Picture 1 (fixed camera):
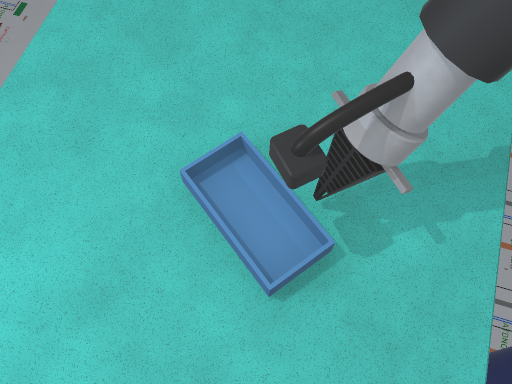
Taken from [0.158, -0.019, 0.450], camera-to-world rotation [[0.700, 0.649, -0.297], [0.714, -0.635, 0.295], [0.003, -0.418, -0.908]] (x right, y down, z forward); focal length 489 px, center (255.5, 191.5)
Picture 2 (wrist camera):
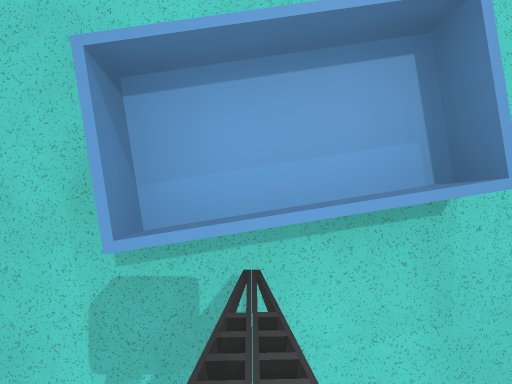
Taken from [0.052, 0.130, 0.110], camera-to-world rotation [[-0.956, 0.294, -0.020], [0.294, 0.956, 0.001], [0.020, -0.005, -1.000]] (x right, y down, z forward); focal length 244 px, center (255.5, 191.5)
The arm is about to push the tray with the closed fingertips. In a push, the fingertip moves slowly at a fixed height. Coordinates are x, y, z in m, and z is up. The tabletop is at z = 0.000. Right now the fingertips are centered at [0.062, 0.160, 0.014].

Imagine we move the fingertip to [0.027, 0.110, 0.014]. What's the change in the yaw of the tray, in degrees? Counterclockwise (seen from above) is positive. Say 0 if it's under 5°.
0

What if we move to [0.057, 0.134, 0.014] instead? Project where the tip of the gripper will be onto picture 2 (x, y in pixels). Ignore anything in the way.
[243, 208]

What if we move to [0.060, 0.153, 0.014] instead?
[251, 256]
